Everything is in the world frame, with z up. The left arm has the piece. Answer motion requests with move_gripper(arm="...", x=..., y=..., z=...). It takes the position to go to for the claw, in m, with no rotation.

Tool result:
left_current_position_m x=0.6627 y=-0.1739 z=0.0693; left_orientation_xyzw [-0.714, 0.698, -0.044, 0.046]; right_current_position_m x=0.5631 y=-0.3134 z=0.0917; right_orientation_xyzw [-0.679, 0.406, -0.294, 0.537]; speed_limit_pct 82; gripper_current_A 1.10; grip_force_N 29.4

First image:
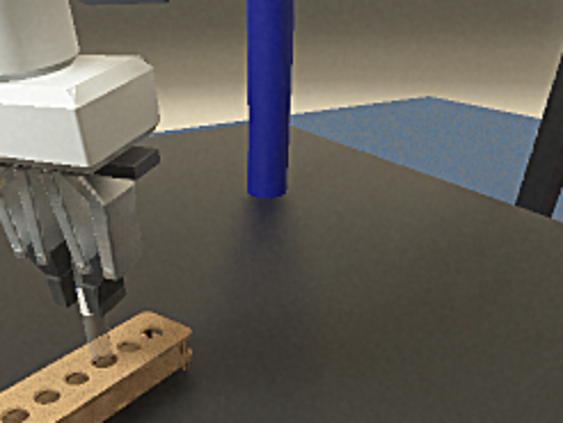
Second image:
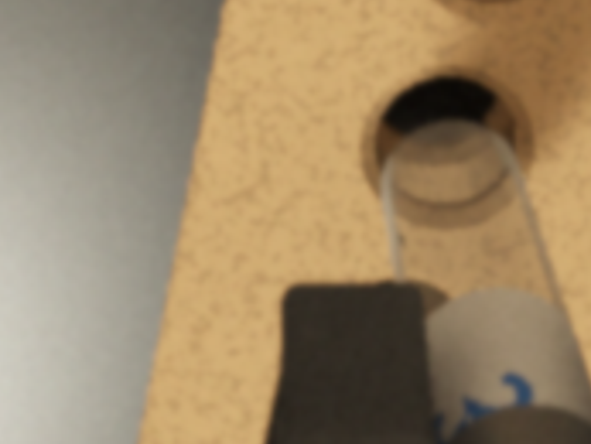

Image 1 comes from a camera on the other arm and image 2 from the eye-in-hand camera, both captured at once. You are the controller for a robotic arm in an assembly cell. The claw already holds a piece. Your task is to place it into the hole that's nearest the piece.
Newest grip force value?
29.4 N

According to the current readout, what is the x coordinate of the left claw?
0.6627

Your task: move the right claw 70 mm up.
move_gripper(arm="right", x=0.5631, y=-0.3134, z=0.1617)
